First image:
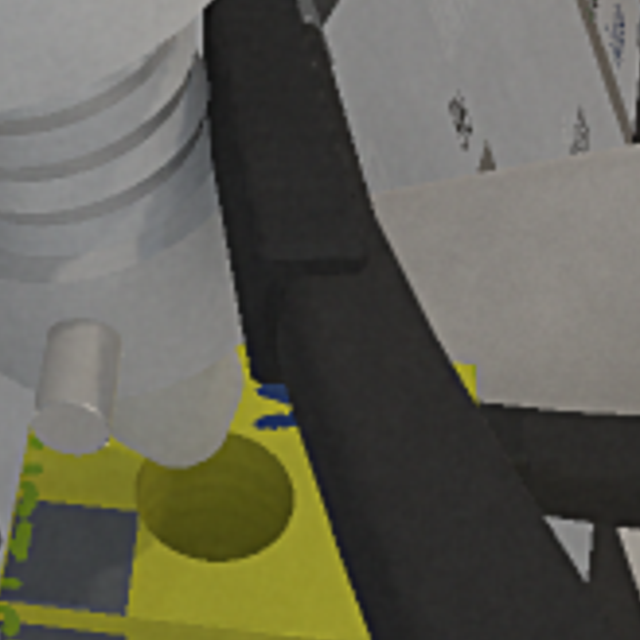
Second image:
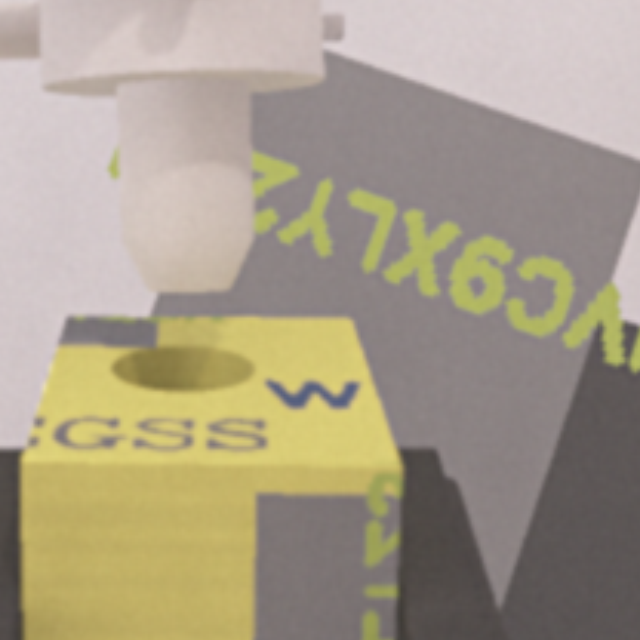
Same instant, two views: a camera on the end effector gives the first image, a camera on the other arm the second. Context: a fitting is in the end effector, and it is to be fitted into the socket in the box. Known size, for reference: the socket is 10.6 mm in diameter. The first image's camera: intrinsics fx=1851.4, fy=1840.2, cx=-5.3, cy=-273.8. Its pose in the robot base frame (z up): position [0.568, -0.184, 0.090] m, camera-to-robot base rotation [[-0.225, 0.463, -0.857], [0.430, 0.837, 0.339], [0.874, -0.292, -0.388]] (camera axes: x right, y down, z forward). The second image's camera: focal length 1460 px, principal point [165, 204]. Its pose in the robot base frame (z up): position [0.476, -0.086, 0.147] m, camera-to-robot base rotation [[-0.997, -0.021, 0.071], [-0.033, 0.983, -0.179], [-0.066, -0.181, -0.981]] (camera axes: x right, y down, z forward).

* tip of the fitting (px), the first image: [183, 429]
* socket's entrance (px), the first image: [213, 493]
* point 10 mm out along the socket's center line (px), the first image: [213, 386]
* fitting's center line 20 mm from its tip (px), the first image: [104, 207]
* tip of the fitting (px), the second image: [189, 290]
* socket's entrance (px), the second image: [183, 367]
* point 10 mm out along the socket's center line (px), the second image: [184, 235]
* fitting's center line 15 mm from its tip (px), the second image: [183, 87]
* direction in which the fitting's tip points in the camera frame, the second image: [0.03, 1.00, -0.01]
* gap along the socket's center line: 5.3 mm
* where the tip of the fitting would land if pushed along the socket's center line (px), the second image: [188, 359]
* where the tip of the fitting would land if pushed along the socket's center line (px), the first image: [184, 485]

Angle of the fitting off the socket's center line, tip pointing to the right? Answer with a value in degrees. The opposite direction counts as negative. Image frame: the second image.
2

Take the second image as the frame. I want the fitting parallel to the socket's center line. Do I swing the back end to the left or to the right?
right

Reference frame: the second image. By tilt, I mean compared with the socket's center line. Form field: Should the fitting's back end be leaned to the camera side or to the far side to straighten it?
The back end should be leaned 13° to the camera side.

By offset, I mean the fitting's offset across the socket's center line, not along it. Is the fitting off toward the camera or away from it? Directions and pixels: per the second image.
away

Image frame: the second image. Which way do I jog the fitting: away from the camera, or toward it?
toward

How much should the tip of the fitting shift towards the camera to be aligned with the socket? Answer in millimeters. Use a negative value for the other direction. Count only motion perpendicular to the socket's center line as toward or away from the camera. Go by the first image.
0.6

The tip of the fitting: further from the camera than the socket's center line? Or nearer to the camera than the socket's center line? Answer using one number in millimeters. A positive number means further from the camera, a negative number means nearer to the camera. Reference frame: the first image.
0.6
